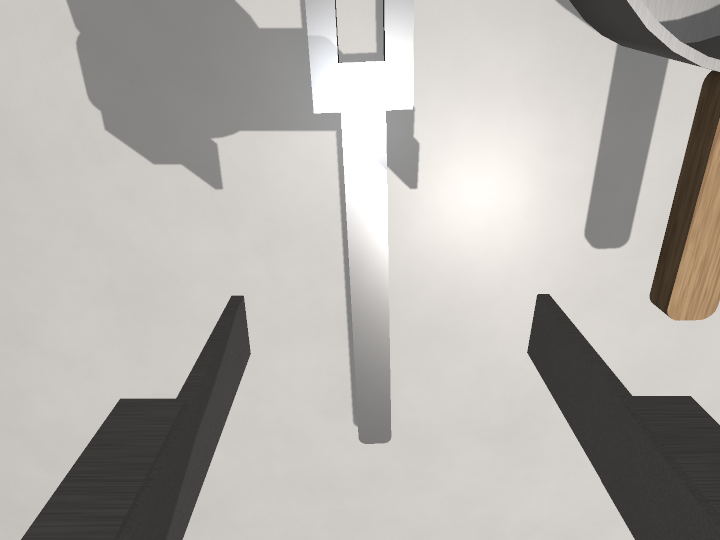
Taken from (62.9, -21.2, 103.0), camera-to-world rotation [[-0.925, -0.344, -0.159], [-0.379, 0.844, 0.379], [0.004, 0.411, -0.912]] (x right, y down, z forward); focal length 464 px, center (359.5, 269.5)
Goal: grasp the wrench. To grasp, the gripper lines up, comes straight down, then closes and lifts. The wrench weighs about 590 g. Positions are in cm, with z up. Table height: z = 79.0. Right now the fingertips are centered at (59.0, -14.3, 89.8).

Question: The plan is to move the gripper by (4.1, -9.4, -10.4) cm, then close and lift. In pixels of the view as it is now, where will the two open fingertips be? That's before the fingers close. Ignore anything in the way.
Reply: (270, 1) and (481, 0)

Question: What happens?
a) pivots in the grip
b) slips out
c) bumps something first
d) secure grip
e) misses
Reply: a
